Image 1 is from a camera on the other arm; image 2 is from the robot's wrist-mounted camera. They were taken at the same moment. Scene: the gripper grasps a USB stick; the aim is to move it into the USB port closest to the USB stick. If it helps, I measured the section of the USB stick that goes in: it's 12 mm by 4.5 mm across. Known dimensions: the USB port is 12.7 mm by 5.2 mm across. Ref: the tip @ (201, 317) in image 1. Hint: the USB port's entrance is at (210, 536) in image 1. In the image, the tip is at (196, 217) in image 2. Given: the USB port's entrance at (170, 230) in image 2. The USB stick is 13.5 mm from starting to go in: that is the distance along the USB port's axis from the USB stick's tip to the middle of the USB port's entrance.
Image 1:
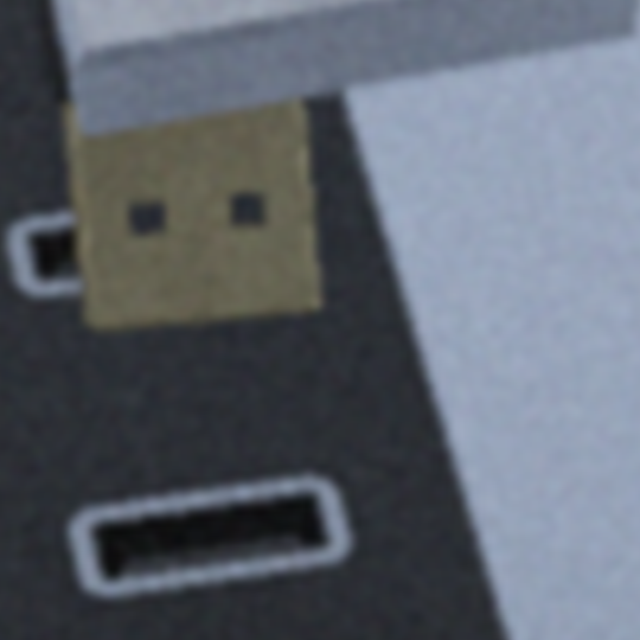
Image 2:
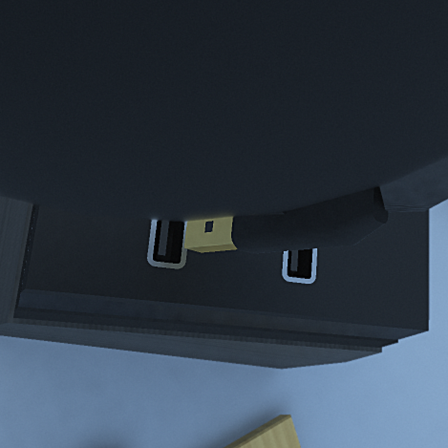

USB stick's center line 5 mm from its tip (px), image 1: (193, 223)
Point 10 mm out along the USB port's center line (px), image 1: (198, 395)
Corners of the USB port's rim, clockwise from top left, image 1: (87, 522), (317, 488), (334, 550), (100, 584)
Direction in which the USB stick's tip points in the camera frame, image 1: [0.06, 0.98, 0.19]
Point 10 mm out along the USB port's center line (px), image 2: (180, 216)
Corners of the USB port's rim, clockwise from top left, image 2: (159, 196), (187, 200), (180, 264), (152, 261)
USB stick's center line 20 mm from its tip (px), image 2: (283, 206)
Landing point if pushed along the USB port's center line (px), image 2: (180, 235)
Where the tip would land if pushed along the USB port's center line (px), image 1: (218, 509)
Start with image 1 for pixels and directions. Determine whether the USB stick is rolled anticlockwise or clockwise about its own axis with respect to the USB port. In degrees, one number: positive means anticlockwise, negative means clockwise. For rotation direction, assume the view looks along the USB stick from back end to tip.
1.3
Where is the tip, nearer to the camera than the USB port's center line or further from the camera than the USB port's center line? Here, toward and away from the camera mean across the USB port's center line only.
Further
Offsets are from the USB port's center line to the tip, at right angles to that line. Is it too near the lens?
No
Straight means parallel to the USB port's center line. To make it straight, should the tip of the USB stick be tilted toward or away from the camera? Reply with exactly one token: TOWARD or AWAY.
AWAY
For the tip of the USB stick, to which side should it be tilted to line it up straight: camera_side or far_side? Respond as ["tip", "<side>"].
["tip", "far_side"]
